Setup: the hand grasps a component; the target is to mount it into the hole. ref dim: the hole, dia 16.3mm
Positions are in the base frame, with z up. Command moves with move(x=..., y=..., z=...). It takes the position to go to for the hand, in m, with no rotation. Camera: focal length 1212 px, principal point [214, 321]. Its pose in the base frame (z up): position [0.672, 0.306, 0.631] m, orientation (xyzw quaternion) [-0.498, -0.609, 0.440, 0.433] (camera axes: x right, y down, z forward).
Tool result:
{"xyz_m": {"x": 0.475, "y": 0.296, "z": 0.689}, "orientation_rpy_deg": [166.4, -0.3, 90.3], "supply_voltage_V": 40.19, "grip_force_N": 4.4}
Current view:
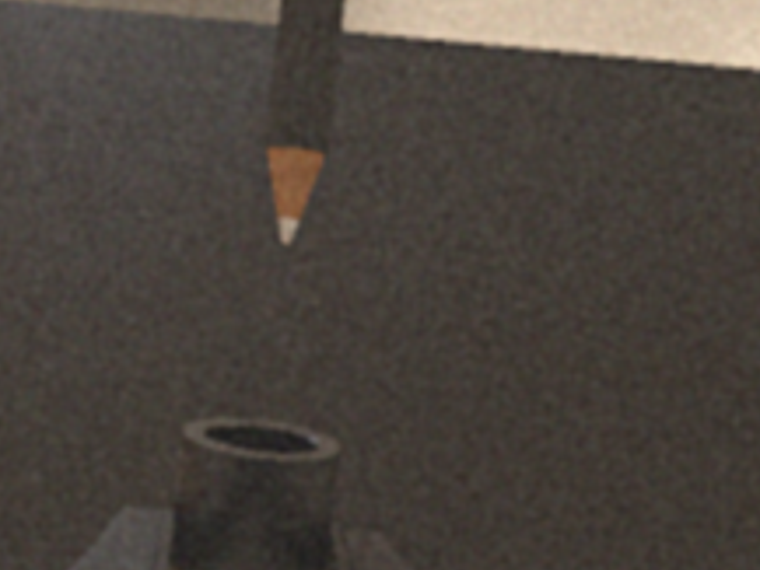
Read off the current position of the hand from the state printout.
{"x": 0.475, "y": 0.296, "z": 0.689}
